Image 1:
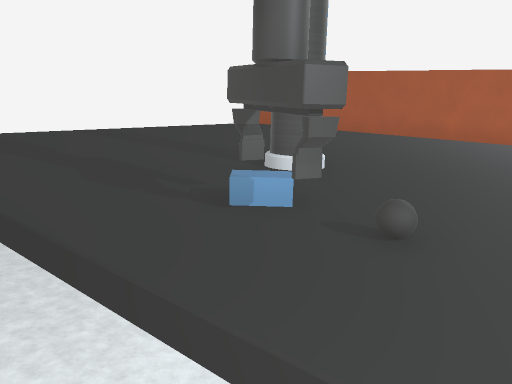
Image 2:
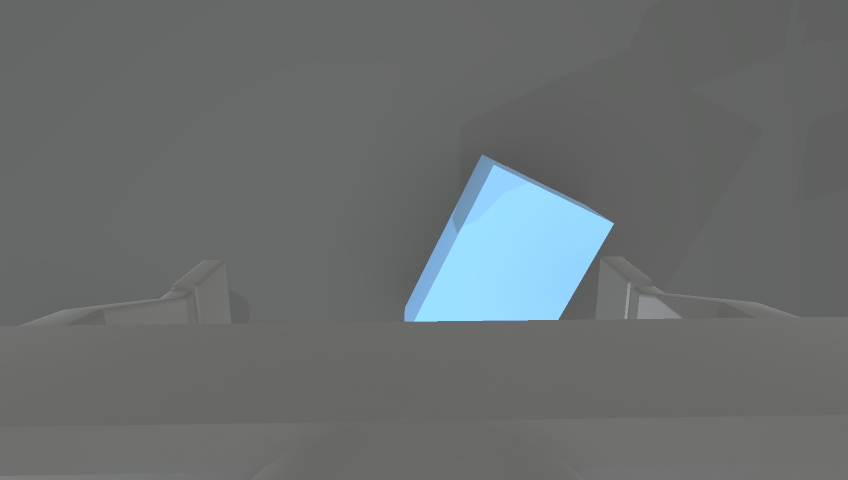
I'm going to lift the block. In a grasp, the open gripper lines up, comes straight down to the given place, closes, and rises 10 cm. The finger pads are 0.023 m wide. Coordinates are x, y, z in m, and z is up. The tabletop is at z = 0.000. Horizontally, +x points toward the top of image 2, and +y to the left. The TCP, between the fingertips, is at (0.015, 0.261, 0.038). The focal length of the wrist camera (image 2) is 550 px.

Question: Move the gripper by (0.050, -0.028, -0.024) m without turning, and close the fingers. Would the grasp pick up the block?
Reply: No
